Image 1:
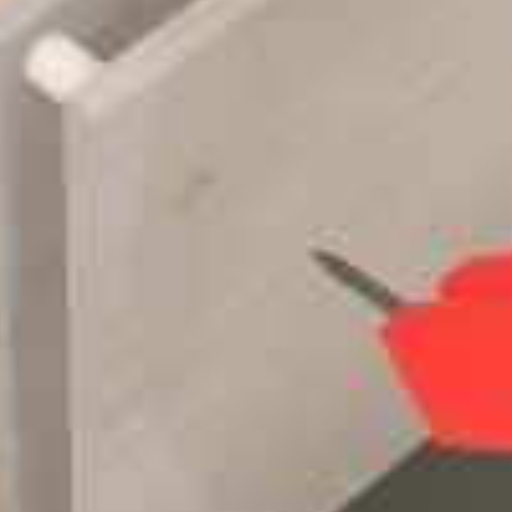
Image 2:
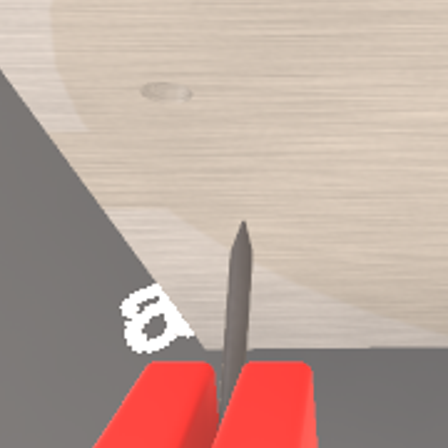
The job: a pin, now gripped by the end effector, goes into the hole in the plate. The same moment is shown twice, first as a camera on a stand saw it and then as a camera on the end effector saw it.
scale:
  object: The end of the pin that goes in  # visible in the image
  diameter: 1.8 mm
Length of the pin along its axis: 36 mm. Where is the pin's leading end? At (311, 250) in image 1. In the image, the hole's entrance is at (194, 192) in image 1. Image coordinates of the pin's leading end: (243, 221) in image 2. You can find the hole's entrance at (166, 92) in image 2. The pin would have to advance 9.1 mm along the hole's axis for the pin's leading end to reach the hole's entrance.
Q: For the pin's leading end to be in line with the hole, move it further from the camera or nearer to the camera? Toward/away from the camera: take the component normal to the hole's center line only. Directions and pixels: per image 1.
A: nearer
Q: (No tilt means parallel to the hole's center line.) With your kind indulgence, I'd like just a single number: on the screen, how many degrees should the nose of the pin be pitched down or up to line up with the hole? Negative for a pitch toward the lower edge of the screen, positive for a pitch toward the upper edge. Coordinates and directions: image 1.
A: +2.9°
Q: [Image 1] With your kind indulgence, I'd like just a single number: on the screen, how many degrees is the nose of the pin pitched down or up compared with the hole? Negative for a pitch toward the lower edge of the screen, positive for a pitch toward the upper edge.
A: -2.9°
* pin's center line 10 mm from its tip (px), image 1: (394, 306)
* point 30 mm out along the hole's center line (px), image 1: (439, 381)
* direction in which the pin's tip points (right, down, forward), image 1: [-0.72, -0.53, 0.46]
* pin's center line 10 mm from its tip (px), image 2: (235, 339)
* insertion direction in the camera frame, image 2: [0.00, -0.88, 0.48]
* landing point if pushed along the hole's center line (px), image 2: (253, 117)
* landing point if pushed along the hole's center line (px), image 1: (240, 196)
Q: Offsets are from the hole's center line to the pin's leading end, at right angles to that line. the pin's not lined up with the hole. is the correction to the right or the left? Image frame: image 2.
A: to the left
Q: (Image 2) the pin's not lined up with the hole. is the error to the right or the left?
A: to the right
